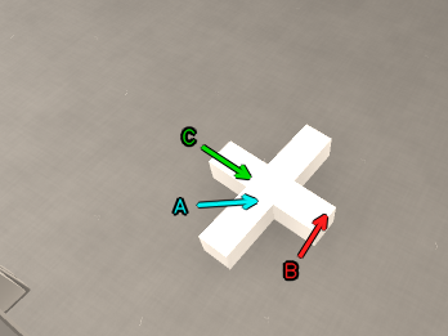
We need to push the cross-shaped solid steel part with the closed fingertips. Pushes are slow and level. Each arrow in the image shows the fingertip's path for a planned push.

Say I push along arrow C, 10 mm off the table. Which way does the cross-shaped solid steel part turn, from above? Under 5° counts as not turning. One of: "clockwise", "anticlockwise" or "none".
none
